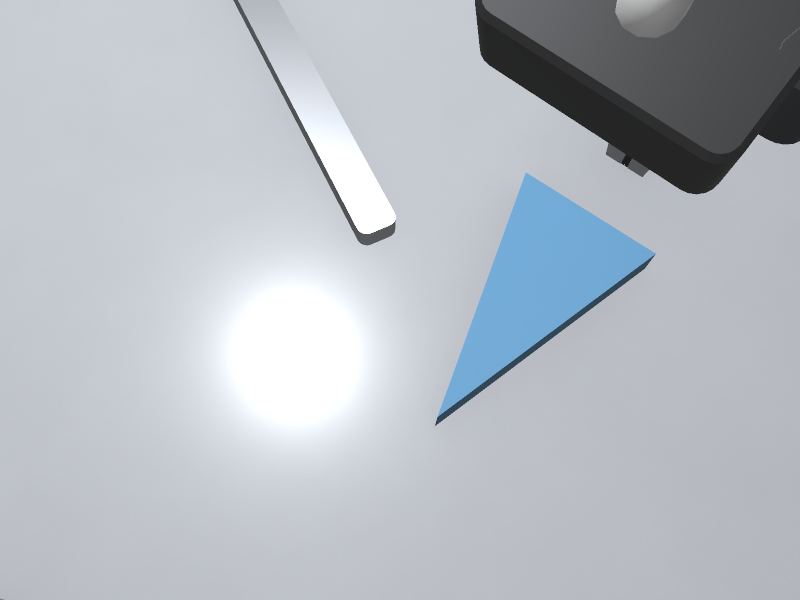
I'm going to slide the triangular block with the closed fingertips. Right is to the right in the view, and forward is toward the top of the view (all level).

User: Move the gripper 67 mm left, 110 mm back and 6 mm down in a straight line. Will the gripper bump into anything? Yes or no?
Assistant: Yes
